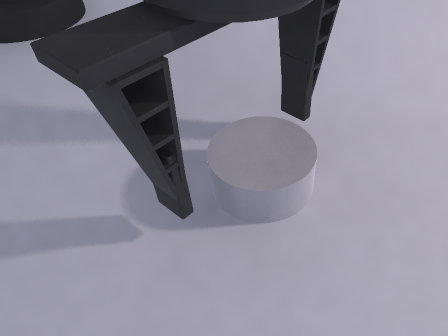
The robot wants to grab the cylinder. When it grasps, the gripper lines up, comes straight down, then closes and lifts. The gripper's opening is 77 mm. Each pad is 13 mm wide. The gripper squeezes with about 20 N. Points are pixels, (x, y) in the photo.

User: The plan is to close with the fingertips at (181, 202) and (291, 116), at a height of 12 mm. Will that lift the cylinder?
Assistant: Yes
